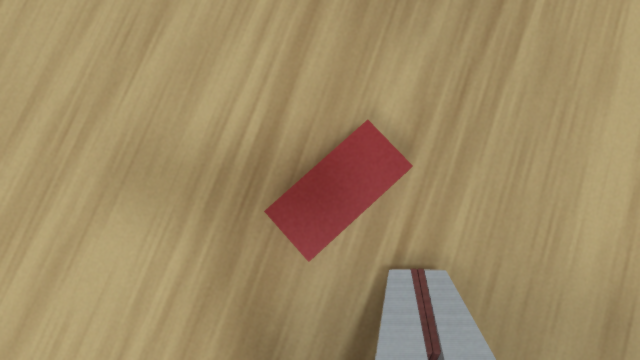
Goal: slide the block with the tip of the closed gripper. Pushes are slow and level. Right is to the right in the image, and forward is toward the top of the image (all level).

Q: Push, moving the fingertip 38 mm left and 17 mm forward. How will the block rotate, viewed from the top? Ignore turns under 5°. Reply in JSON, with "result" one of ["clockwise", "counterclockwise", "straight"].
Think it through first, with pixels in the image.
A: The push goes from [415, 274] to [305, 226].
In the image, it goes mostly left.
The center of mass is at [338, 191].
The push's line passes below the center of mass.
Pushing left, below the center of mass, turns it clockwise.
Answer: {"result": "clockwise"}
